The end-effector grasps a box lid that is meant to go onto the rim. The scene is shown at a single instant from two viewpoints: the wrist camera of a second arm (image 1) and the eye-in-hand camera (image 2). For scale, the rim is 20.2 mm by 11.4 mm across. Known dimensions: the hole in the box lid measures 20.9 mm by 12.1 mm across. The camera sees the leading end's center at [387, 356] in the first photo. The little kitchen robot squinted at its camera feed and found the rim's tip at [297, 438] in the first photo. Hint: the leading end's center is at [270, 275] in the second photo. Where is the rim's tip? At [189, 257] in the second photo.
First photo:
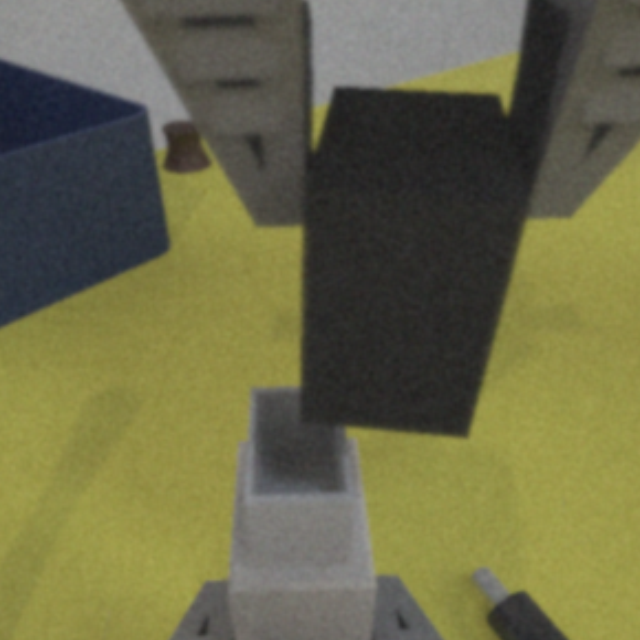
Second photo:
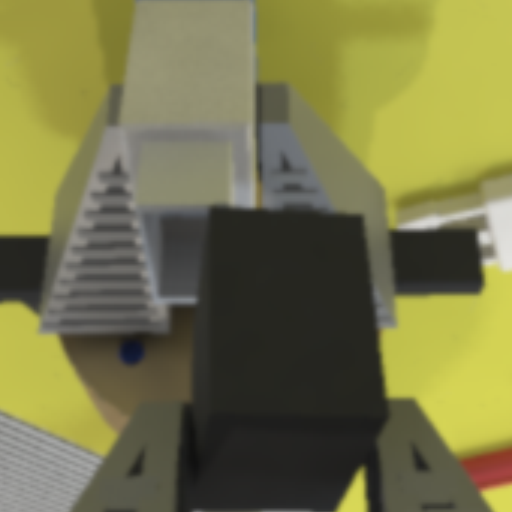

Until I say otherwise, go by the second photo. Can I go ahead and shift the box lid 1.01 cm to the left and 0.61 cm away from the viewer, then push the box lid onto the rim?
Not yet. Swing the box lid's back end 3 degrees toward the viewer, pivoting on its leading end. Twist it 9 degrees anticlockwise, as seen from its back end. Then make that move, and guide it straight on.

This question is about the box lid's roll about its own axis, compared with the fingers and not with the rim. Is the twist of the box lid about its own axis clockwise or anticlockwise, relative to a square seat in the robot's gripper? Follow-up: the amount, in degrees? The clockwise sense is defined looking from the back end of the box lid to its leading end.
9 degrees clockwise

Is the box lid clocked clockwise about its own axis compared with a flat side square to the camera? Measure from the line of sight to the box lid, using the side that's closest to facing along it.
Yes
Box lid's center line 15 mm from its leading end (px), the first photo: [403, 232]
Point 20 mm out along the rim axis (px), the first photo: [292, 279]
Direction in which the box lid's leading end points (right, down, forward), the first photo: [-0.01, 0.72, 0.70]
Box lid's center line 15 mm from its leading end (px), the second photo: [276, 388]
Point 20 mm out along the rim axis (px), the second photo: [180, 393]
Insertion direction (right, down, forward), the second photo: [-0.02, -0.77, 0.64]
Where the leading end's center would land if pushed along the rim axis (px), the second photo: [270, 228]
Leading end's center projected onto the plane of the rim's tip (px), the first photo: [382, 406]
